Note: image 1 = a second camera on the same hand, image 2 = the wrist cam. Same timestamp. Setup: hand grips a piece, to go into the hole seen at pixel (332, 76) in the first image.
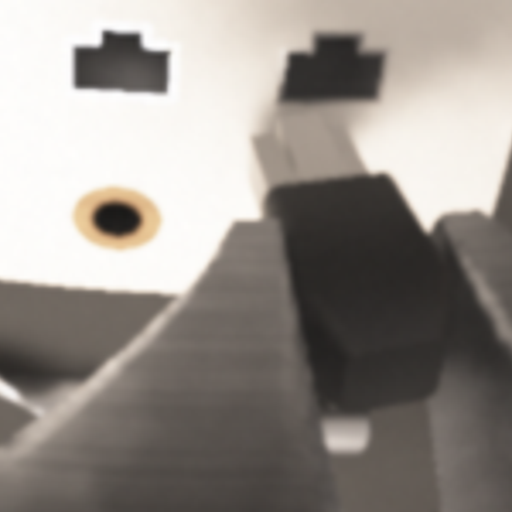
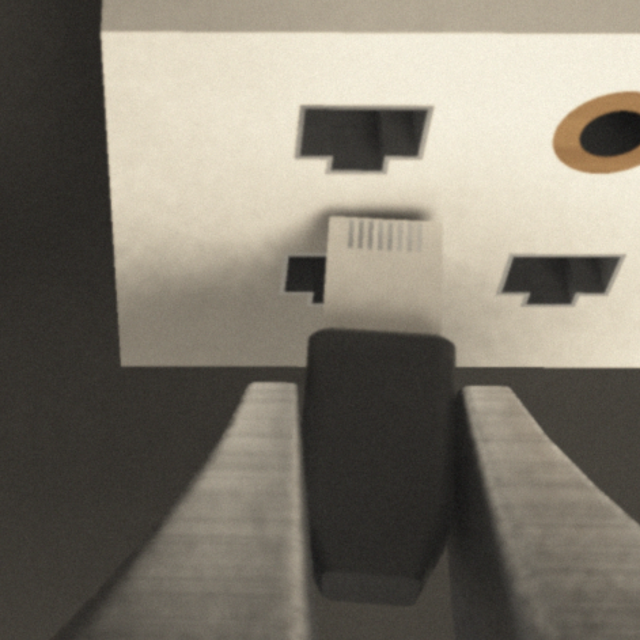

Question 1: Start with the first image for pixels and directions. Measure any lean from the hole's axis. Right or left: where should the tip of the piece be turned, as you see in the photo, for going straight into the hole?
right
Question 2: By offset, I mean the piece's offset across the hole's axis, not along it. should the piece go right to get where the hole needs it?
yes
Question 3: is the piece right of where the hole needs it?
no
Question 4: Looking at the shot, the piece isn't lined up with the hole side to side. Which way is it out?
Left
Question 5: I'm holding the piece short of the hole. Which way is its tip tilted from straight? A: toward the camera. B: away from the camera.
B
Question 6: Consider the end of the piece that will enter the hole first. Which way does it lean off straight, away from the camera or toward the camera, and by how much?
Away from the camera, 3°
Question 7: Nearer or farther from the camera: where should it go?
nearer
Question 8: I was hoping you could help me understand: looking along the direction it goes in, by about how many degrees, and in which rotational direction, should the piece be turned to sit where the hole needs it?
4° clockwise
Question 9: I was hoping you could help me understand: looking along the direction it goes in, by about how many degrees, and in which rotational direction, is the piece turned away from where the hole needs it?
4° counterclockwise
